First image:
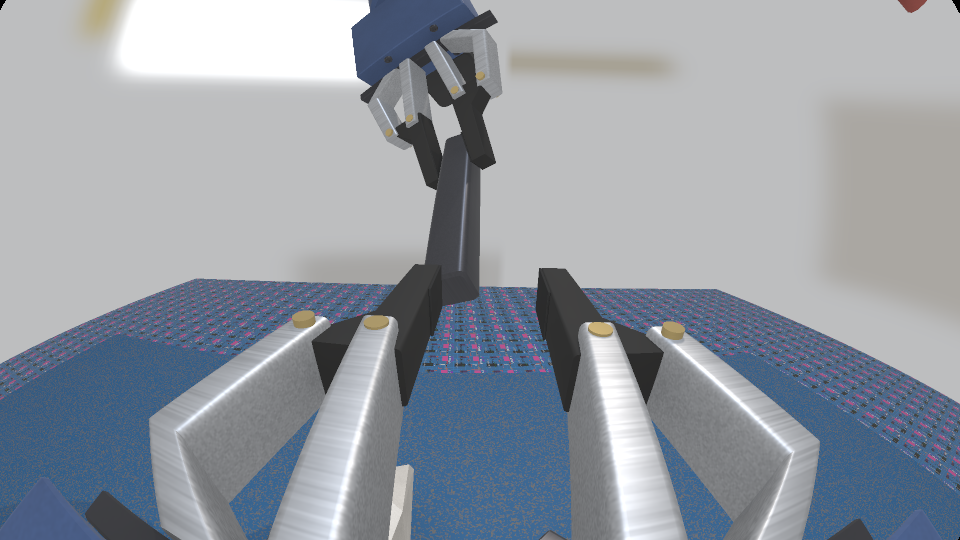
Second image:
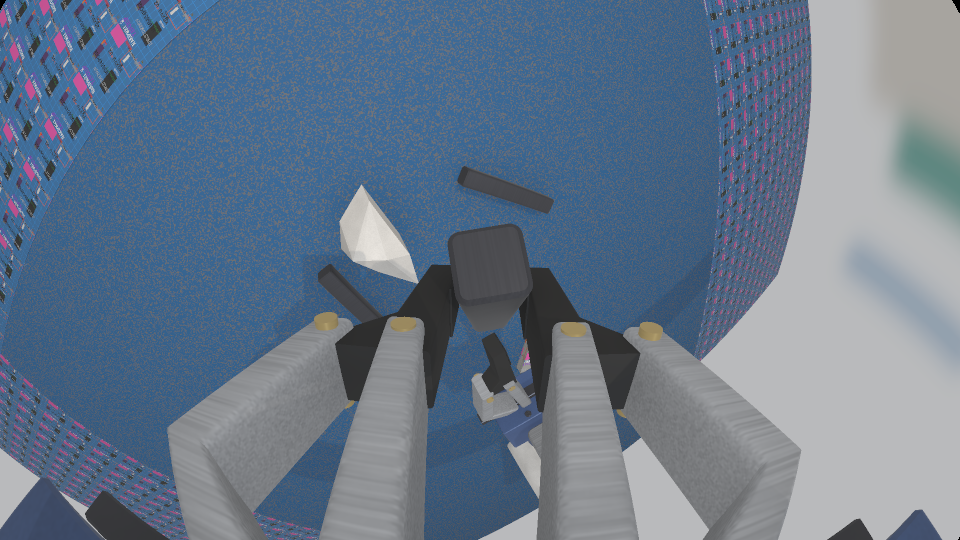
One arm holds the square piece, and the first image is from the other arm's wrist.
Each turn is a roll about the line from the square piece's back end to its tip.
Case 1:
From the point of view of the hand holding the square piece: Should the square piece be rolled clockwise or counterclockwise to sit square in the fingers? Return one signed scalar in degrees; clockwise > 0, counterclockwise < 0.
+11.5

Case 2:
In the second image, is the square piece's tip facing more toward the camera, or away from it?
away
